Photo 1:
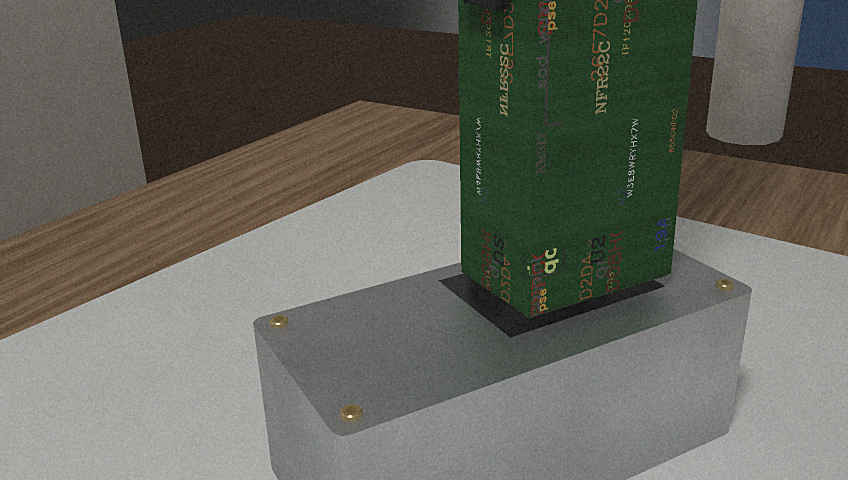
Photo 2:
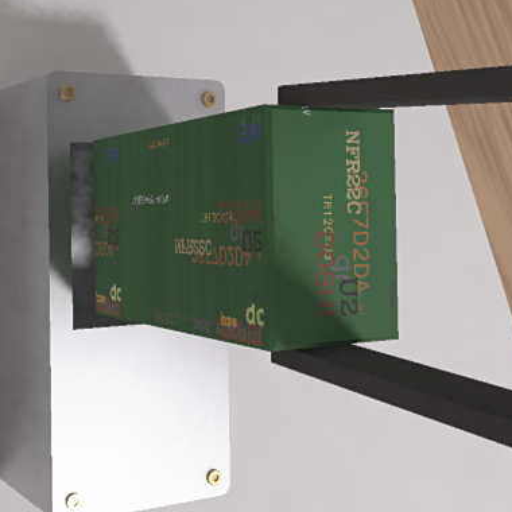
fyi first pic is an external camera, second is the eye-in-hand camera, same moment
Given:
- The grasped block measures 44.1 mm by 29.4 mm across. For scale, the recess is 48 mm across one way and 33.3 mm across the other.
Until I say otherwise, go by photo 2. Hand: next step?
Shift the grasped block 2 mm down in the image and 3 mm toward the camera. Then guide it straight in.
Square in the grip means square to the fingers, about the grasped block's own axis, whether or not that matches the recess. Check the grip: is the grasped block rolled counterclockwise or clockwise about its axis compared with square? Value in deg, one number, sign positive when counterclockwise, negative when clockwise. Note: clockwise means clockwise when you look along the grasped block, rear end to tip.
0
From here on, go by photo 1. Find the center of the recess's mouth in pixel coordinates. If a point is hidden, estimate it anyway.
(550, 283)
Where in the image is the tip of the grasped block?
(564, 275)
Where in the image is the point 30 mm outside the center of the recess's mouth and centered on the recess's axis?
(555, 174)
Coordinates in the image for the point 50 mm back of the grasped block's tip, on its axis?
(573, 81)
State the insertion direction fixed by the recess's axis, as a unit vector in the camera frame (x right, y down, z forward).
[0.02, 0.91, 0.42]
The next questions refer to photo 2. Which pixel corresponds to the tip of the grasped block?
(145, 225)
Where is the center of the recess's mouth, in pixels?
(129, 234)
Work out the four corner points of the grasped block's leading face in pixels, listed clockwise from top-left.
(94, 144), (189, 146), (192, 303), (98, 309)
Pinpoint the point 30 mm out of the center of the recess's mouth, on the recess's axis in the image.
(186, 236)
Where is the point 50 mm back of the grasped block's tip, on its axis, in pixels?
(244, 225)
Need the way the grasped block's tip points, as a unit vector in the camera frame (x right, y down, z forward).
[-0.44, 0.01, 0.90]
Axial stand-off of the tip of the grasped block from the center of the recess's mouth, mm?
3 mm
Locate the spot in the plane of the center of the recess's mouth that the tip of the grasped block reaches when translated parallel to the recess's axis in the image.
(139, 225)
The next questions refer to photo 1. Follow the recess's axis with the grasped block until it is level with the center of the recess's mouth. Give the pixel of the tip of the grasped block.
(564, 286)
